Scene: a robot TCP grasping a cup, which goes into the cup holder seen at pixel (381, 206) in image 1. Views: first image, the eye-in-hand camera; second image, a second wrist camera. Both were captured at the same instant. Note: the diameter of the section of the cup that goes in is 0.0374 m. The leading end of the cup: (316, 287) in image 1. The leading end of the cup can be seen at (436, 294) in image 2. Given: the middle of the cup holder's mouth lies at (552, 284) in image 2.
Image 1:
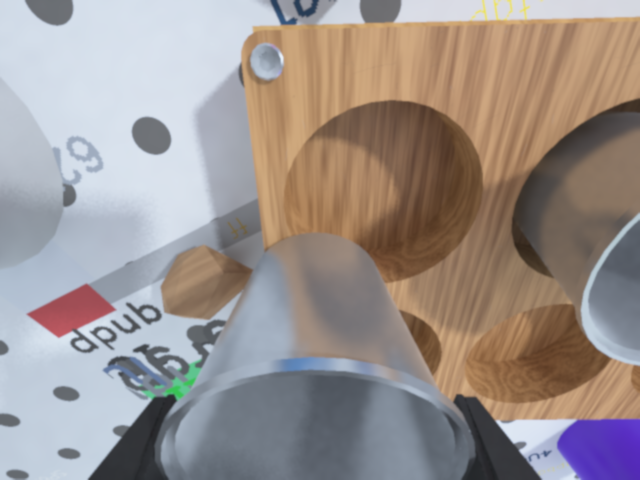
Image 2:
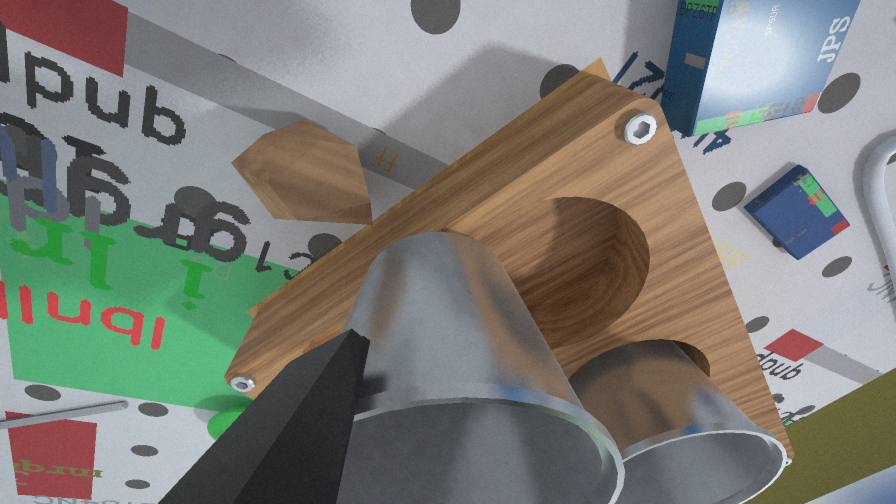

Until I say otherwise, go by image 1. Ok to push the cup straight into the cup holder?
Not yet. Move the cup 21.0 mm to the right and 22.7 mm toward the viewer. Then push it straight in.
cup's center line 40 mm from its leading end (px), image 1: (315, 417)
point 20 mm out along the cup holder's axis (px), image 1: (397, 246)
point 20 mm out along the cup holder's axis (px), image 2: (578, 340)
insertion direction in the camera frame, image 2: [-0.06, -0.55, 0.83]
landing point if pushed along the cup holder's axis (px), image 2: (436, 290)
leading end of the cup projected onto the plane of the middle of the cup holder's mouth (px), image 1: (316, 285)
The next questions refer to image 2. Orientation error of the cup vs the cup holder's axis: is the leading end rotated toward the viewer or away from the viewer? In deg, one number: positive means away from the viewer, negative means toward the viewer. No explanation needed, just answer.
0
